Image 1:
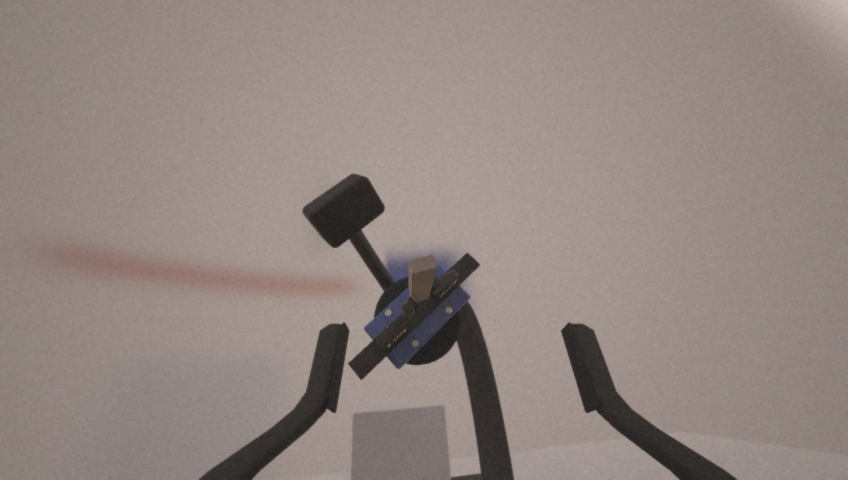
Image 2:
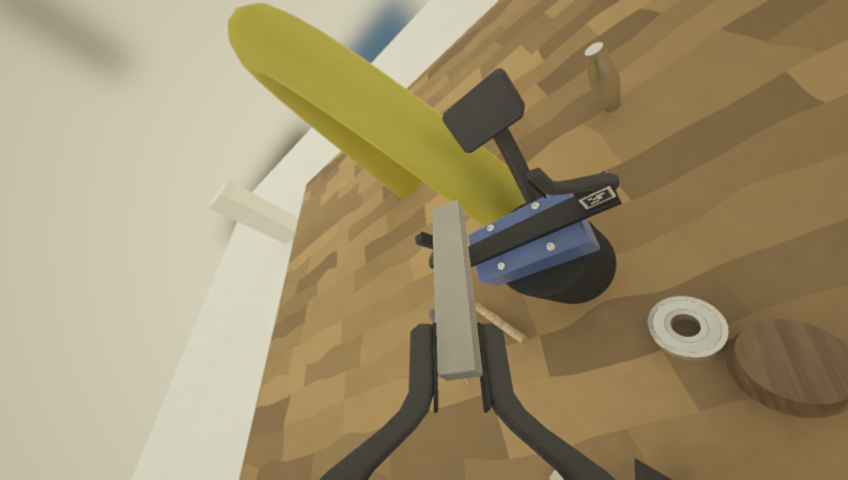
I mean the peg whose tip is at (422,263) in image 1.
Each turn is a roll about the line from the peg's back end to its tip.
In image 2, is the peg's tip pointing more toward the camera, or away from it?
Away
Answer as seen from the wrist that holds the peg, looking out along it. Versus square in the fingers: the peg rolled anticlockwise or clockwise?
Anticlockwise
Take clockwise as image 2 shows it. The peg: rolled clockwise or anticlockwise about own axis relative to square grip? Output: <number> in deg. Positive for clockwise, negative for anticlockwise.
-28
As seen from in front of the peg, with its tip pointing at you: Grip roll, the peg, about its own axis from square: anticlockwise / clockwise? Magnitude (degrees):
28 degrees clockwise
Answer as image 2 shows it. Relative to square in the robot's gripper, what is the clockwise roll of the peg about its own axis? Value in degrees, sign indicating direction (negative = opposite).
-28
